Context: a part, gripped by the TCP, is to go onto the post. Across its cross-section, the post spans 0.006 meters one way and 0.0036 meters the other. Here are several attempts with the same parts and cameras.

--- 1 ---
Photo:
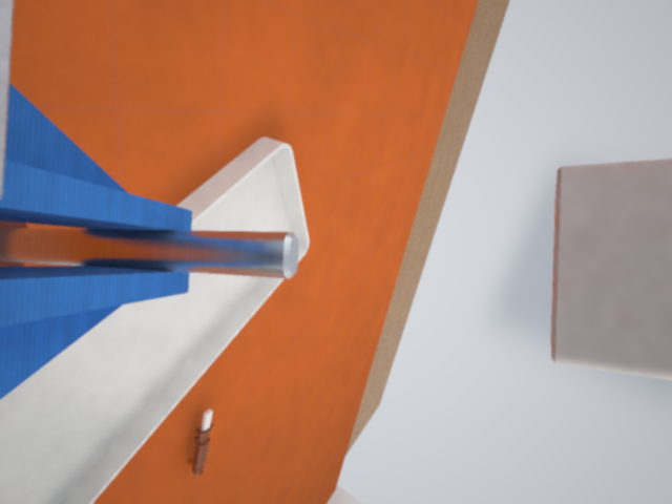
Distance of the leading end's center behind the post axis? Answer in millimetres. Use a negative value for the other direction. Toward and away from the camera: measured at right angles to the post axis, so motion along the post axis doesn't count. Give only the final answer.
2.0
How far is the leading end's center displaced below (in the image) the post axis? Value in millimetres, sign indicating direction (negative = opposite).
0.1
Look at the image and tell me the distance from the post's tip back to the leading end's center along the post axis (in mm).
29.5 mm

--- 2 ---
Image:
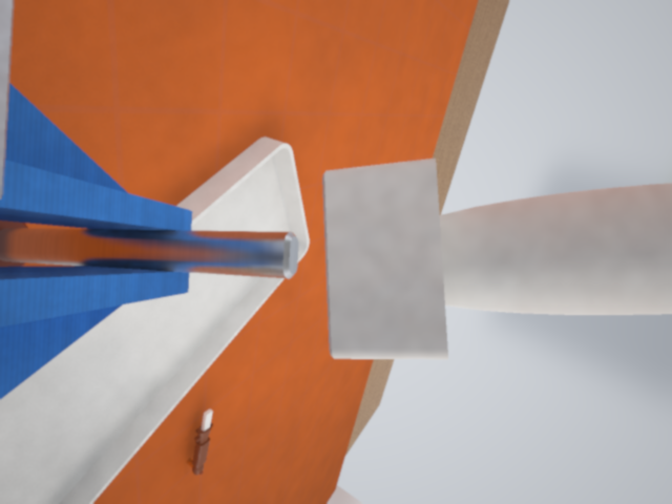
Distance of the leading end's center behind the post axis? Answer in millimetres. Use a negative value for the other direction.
-3.6
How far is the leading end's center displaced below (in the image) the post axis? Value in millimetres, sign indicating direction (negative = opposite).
1.0
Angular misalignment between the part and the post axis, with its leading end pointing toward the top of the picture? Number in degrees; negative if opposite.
-5
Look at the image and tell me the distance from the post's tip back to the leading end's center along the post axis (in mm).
8.0 mm

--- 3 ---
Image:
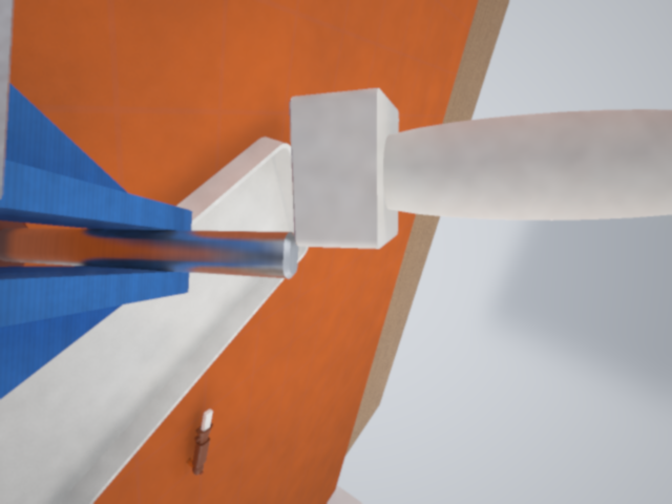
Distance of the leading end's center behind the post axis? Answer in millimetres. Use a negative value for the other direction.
5.4
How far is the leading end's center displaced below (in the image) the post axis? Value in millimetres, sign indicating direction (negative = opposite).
-10.5
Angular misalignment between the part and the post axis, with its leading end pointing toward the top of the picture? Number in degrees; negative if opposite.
0
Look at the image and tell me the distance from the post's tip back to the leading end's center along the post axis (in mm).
0.5 mm

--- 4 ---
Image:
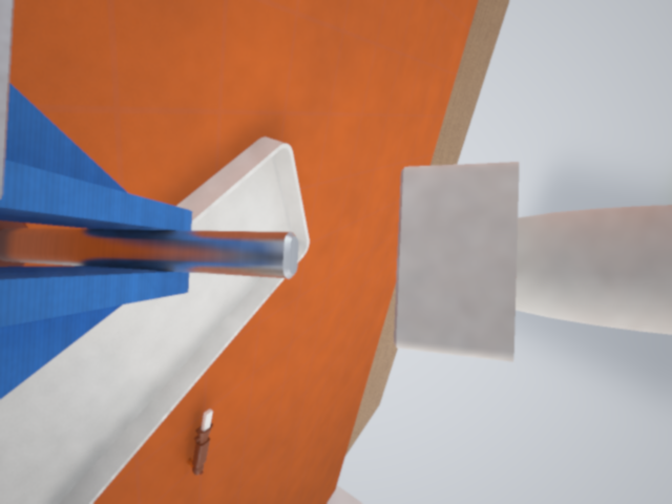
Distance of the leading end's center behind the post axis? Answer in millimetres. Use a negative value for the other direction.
0.0
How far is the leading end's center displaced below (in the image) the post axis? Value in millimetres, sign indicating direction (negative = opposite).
0.0
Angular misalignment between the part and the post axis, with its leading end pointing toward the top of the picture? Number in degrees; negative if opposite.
0
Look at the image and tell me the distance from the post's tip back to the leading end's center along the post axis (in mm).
14.7 mm
